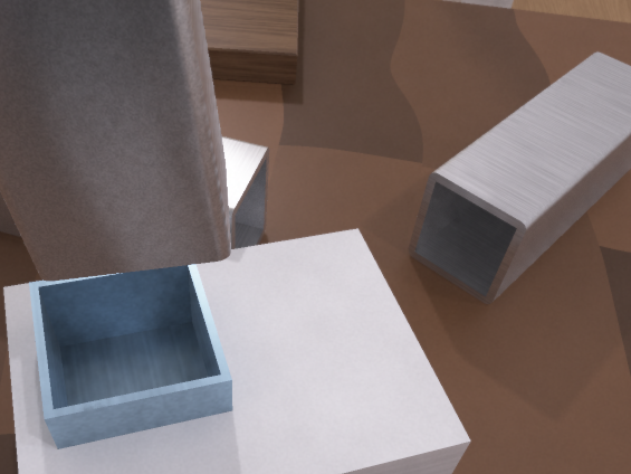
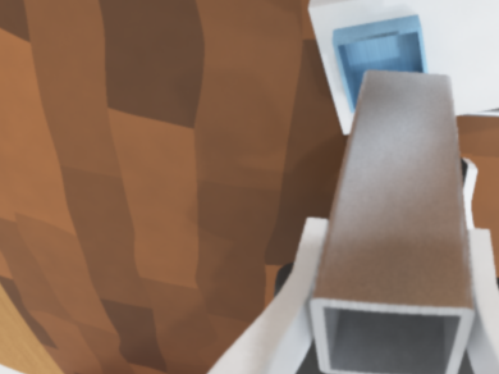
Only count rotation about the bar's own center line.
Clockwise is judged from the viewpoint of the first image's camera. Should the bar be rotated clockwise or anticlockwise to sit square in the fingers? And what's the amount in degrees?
0 degrees
